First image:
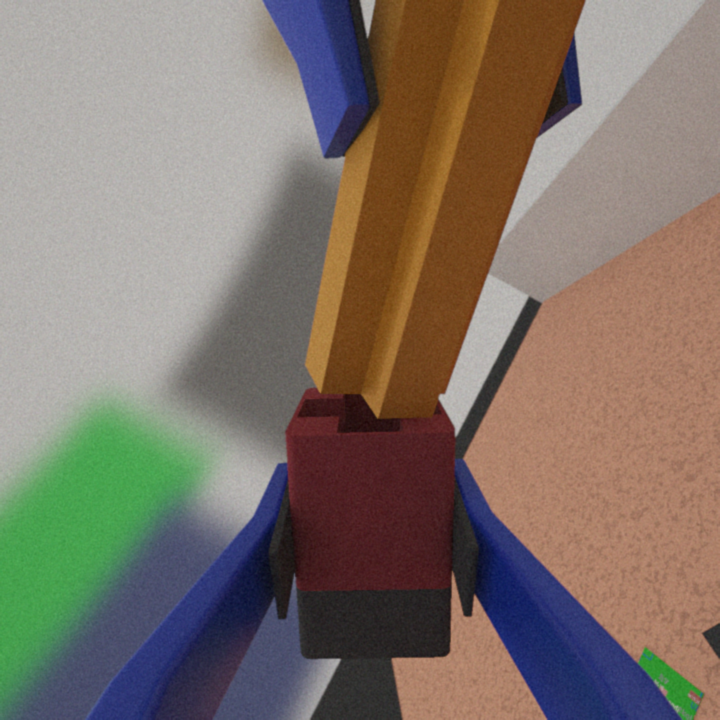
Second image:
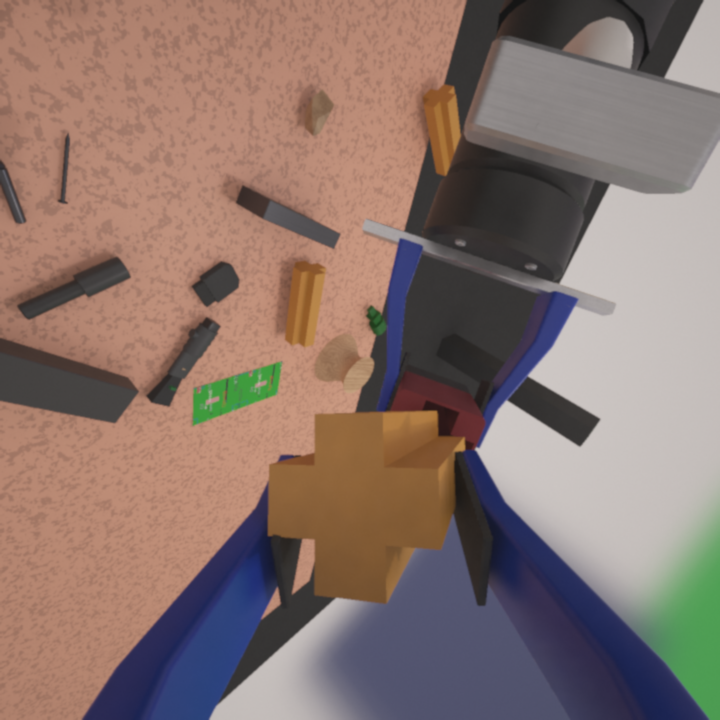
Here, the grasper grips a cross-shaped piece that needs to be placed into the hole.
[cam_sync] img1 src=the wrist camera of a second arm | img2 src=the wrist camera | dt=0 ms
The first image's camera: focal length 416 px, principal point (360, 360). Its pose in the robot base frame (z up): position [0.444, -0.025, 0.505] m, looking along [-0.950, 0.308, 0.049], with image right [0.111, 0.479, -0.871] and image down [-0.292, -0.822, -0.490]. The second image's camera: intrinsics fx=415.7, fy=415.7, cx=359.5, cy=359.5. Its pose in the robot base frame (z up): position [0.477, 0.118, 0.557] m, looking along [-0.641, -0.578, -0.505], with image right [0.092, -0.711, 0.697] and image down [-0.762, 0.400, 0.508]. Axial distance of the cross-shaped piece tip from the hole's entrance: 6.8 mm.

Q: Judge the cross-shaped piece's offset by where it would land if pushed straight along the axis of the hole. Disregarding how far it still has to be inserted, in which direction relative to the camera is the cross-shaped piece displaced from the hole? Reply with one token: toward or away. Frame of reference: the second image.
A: away
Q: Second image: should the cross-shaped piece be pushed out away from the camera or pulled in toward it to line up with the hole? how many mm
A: pulled in toward the camera, 2 mm
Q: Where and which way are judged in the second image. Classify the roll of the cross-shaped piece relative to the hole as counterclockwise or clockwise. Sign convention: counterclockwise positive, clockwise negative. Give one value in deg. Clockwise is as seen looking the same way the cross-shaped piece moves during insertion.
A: 23
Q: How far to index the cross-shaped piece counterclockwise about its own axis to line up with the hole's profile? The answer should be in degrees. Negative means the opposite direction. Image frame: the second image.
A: -23
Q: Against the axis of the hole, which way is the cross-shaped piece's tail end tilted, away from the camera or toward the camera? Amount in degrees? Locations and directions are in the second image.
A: 17° toward
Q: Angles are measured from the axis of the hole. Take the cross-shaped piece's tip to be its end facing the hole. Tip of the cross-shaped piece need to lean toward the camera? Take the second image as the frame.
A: Yes
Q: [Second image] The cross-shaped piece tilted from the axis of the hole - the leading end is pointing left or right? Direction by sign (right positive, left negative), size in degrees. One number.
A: 8
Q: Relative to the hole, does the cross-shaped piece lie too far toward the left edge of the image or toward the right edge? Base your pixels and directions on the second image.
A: It lies too far toward the left edge.
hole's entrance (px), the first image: (369, 406)
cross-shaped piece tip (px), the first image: (376, 379)
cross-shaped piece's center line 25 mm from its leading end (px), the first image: (398, 296)
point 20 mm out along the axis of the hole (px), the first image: (367, 335)
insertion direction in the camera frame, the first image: [0.03, 0.98, 0.21]
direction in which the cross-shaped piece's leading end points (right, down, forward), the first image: [-0.22, 0.89, 0.40]
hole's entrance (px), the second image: (427, 443)
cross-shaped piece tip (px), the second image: (420, 454)
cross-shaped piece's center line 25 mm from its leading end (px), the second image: (411, 461)
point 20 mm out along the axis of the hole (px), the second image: (429, 461)
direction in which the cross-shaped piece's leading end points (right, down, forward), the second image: [0.29, 0.11, 0.95]
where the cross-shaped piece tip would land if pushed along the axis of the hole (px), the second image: (420, 448)
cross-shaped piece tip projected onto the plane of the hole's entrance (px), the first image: (376, 402)
